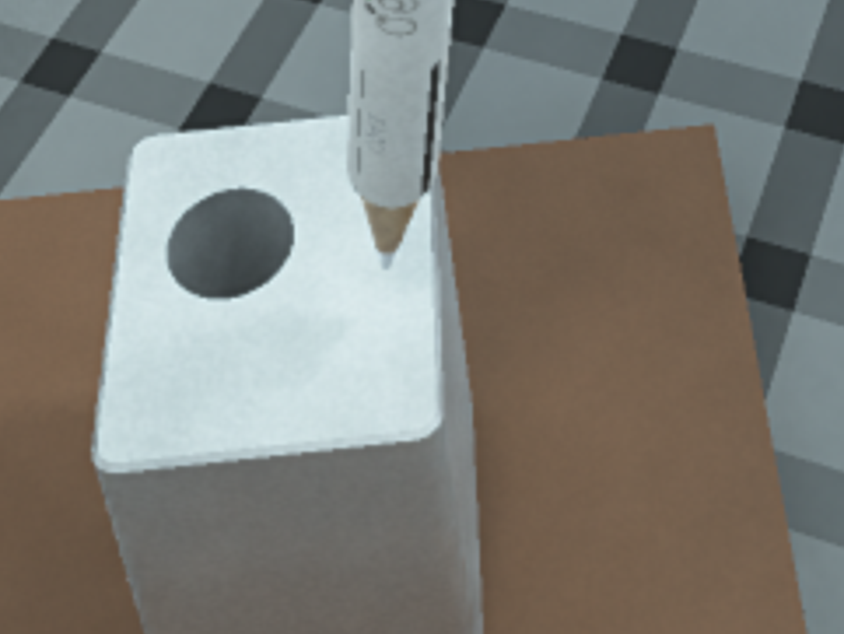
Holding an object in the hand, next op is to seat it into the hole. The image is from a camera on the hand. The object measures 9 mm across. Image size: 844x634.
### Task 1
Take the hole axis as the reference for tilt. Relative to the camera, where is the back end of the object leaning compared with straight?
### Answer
Toward the camera

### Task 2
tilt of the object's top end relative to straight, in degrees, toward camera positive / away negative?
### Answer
+11°

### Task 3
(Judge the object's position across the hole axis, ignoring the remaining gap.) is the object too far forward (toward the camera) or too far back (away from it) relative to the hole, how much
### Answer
too far forward, 15.2 mm

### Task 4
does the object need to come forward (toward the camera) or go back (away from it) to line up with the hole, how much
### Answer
back, 15.2 mm

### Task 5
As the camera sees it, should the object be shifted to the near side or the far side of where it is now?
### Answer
the far side

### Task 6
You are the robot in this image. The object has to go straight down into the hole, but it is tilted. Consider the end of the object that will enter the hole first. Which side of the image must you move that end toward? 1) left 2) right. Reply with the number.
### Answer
2

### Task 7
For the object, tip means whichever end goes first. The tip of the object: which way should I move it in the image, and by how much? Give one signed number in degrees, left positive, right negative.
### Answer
-6°

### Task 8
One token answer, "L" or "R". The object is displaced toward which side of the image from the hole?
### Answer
R

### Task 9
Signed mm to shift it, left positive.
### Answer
15.7 mm

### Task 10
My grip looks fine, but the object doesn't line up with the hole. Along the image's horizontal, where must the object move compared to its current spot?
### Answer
To the left of it.
